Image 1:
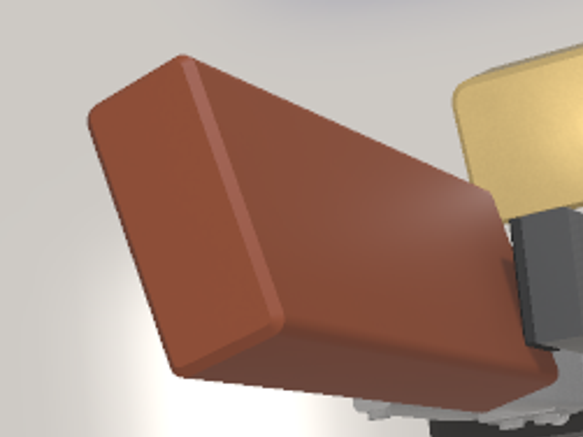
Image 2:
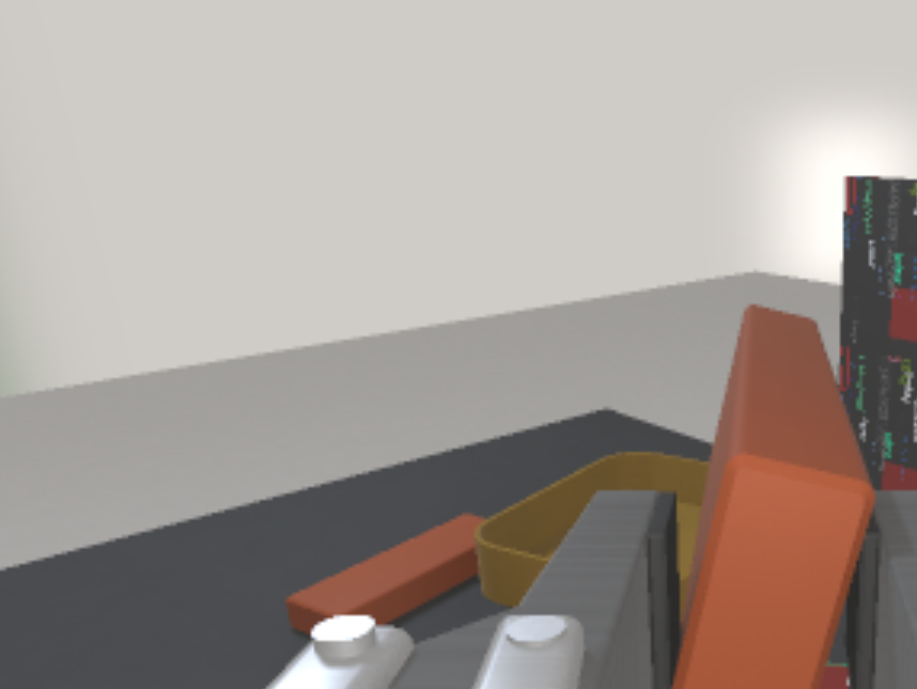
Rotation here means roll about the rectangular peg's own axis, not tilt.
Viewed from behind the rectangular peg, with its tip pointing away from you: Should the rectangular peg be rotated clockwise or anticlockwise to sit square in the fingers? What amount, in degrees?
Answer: anticlockwise, 13.5 deg
